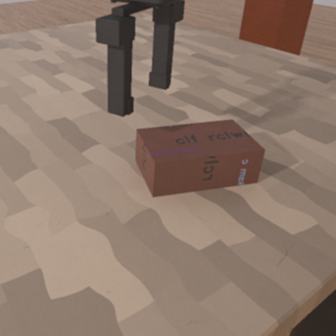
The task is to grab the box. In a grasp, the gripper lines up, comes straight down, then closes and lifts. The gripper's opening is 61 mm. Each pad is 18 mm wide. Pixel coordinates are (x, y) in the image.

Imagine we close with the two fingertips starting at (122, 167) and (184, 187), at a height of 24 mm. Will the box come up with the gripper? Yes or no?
No
